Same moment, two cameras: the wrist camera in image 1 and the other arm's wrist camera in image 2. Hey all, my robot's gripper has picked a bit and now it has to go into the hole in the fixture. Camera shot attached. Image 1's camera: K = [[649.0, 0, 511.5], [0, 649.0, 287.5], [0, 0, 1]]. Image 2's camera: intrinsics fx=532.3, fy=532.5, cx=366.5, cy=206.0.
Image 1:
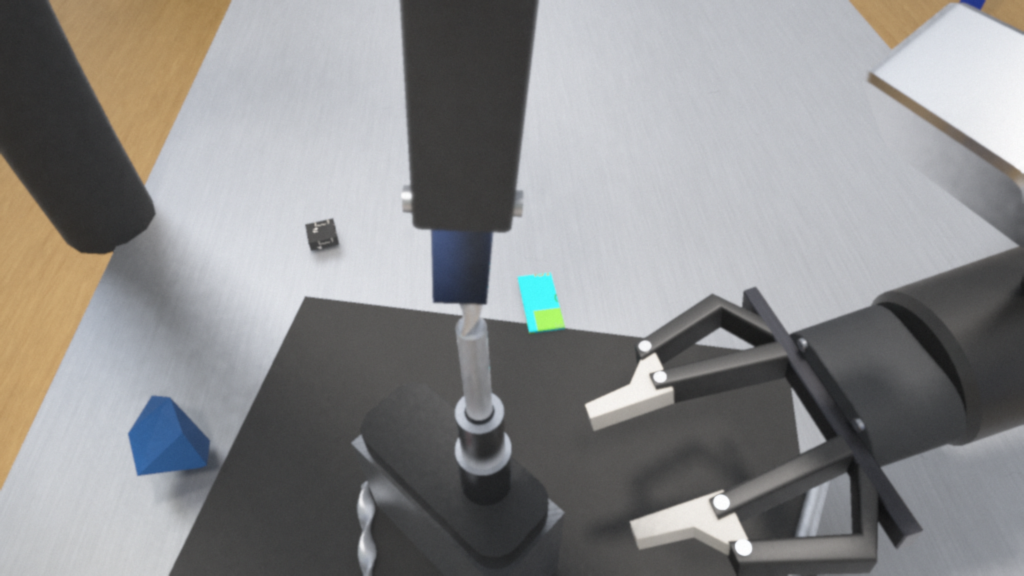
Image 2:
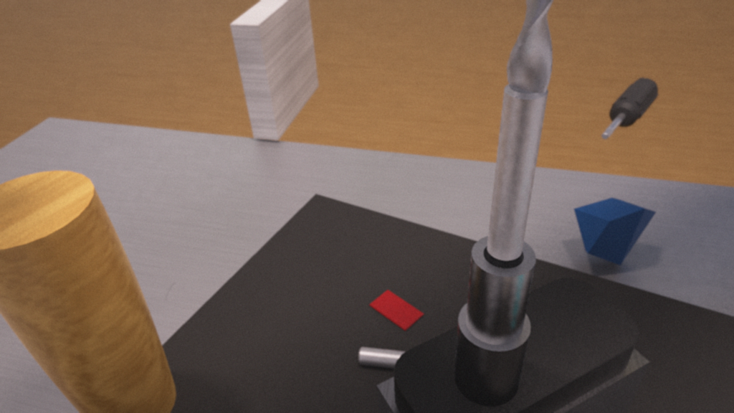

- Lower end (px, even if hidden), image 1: (479, 409)
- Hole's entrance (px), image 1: (479, 411)
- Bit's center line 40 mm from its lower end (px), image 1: (471, 333)
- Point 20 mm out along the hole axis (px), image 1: (476, 376)
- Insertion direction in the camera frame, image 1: [0.01, 0.65, 0.76]
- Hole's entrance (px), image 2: (503, 254)
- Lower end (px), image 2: (503, 251)
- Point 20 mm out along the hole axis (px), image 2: (512, 188)
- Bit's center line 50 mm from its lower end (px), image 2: (530, 54)
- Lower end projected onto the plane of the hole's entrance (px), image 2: (503, 254)
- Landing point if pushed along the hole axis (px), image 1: (479, 411)
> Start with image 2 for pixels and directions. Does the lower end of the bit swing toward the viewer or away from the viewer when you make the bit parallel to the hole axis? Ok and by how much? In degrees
0 deg
